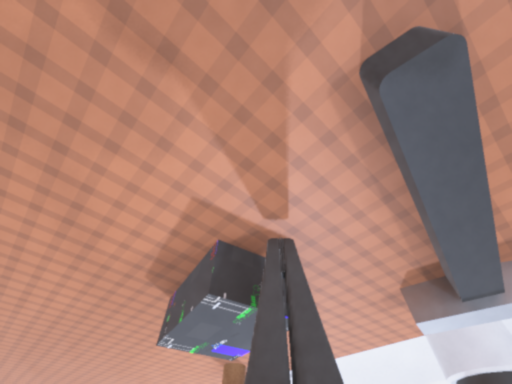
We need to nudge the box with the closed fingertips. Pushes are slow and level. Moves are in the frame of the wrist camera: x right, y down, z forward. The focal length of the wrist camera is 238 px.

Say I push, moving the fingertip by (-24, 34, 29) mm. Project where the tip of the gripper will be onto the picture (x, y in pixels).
(241, 281)

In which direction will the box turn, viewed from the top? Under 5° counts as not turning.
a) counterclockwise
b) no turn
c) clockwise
b
